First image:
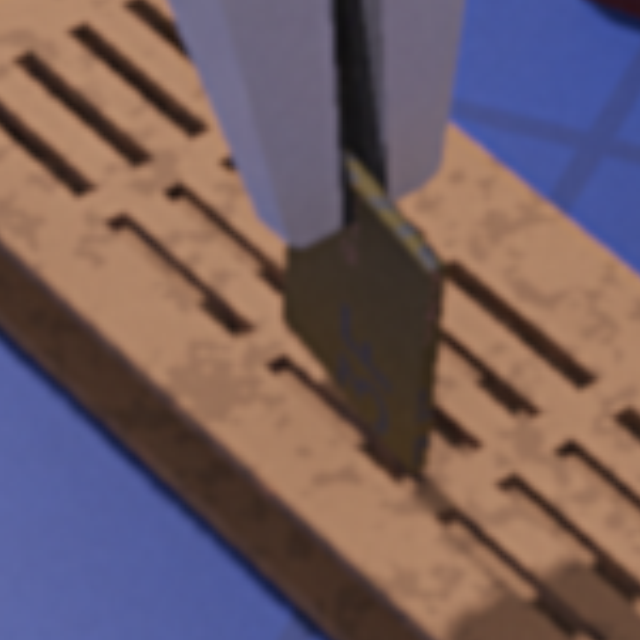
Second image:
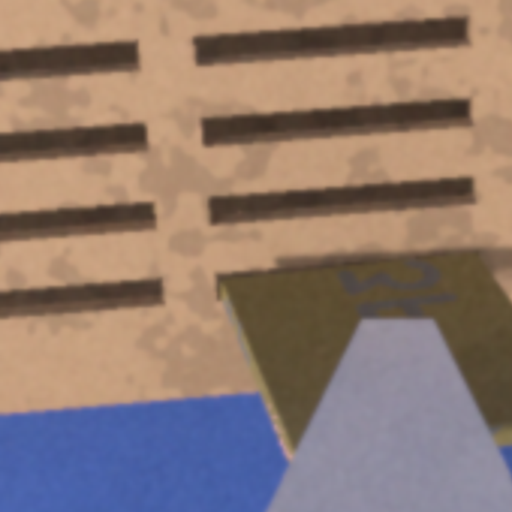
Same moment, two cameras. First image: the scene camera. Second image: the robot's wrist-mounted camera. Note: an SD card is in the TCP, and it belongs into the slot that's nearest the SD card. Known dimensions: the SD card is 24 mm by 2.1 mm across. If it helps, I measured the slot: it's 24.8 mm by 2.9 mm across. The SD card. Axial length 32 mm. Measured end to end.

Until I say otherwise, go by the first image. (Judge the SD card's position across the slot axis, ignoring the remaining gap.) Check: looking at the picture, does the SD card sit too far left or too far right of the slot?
Too far right

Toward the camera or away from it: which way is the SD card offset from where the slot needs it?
Away

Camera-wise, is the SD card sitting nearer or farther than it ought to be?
farther

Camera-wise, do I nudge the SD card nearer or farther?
nearer

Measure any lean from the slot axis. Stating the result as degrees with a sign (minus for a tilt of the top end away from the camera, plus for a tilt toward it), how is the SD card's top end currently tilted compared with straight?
+8°

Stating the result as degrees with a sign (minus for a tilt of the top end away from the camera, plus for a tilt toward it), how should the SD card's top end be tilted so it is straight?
-8°

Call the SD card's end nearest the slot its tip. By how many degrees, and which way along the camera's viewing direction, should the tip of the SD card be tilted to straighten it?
8° toward the camera

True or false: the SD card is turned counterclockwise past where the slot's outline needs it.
False

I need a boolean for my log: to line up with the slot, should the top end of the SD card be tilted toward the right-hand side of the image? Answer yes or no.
no
